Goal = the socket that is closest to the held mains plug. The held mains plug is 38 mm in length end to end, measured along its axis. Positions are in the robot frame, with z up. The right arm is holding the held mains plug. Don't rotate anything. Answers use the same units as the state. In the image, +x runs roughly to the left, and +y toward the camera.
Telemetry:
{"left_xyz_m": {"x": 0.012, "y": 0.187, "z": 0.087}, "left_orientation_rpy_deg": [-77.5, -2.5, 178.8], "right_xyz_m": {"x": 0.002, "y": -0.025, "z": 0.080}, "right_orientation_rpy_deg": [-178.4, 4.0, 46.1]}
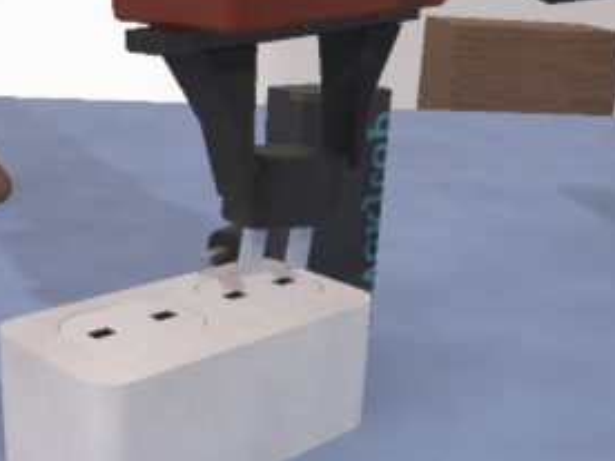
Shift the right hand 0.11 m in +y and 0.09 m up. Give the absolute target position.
{"x": 0.002, "y": 0.085, "z": 0.170}
